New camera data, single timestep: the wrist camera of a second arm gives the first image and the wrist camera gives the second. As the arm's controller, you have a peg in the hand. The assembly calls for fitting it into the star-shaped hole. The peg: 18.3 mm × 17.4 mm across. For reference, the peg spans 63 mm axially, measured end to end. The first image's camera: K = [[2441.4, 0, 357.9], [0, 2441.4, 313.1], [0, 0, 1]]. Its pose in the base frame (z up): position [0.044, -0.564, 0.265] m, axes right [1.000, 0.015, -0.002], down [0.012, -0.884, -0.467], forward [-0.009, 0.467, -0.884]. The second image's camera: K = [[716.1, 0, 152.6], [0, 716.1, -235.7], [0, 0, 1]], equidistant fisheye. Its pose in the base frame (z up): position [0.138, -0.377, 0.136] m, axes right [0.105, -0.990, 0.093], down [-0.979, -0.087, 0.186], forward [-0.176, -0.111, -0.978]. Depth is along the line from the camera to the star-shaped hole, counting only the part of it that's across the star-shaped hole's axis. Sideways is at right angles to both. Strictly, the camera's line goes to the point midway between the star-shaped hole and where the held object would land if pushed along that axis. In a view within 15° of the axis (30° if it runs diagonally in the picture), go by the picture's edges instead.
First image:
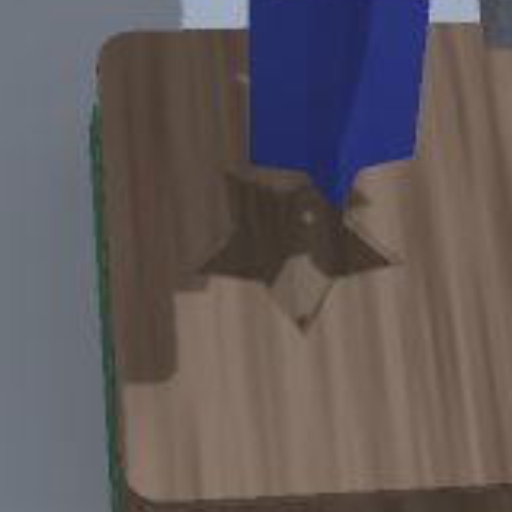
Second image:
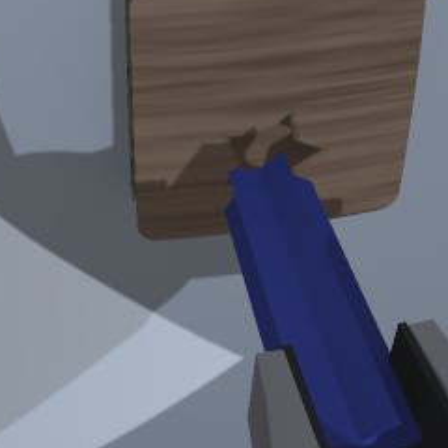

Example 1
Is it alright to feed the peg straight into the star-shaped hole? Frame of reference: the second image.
Not yet. Tilt the peg's back end 4° closer to the camera, pivoting on its leading end. Move the peg 3.4 mm right and 4.8 mm farther from the camera. Then push it straight in.
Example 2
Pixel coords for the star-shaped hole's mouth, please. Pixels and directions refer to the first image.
(293, 236)
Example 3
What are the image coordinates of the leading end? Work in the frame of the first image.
(329, 137)
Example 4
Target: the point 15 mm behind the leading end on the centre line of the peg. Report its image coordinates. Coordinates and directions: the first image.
(333, 63)
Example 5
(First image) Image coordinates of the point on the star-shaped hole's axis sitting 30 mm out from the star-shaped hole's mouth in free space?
(315, 92)
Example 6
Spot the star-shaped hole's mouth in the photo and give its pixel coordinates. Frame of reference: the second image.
(271, 159)
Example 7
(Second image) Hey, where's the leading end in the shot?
(264, 186)
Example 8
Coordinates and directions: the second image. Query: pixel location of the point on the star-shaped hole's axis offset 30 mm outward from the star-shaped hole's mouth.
(308, 248)
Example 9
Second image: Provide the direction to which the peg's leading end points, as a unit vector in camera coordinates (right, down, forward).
[-0.10, -0.15, 0.98]
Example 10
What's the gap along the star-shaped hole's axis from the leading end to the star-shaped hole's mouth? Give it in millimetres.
13.5 mm
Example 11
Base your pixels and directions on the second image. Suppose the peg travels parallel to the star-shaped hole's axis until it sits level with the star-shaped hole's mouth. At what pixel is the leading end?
(250, 149)
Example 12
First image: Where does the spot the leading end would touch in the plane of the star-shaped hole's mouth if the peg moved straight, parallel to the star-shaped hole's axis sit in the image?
(319, 200)
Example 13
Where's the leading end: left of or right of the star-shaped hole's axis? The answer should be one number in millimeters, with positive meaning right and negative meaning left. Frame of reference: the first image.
2.3
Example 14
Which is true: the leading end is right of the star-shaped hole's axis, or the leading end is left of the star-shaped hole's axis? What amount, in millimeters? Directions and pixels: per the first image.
2.3 mm right
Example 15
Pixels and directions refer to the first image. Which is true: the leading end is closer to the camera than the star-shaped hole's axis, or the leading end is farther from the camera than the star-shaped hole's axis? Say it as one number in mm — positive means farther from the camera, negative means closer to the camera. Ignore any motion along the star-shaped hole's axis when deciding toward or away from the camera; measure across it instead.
5.4
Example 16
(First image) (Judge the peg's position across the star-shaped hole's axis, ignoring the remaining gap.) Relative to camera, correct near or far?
Near
